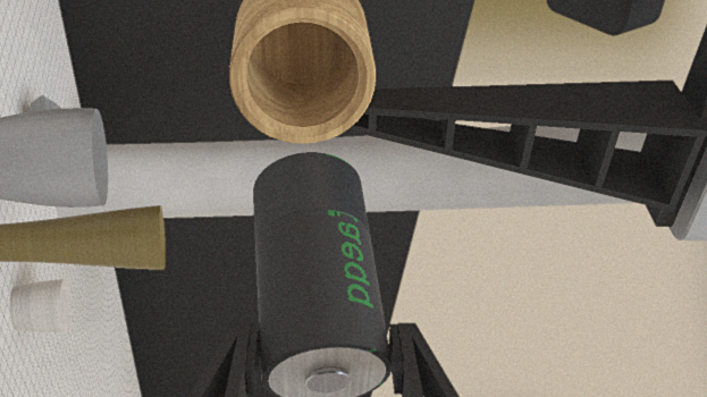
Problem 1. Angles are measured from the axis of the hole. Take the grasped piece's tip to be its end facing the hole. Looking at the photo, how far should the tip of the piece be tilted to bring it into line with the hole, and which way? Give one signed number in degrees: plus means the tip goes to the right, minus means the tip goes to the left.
3°
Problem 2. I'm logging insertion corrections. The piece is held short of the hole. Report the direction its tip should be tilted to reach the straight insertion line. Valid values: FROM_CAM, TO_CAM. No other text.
FROM_CAM
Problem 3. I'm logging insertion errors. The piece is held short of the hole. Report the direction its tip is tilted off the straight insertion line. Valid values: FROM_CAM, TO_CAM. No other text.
TO_CAM
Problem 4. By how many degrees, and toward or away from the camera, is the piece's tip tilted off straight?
12 degrees, toward the camera.
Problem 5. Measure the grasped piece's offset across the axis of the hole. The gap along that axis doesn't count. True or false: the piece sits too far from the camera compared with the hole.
True
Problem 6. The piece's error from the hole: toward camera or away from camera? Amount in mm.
Away from camera, 14.7 mm.
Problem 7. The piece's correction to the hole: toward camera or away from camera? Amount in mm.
Toward camera, 14.7 mm.
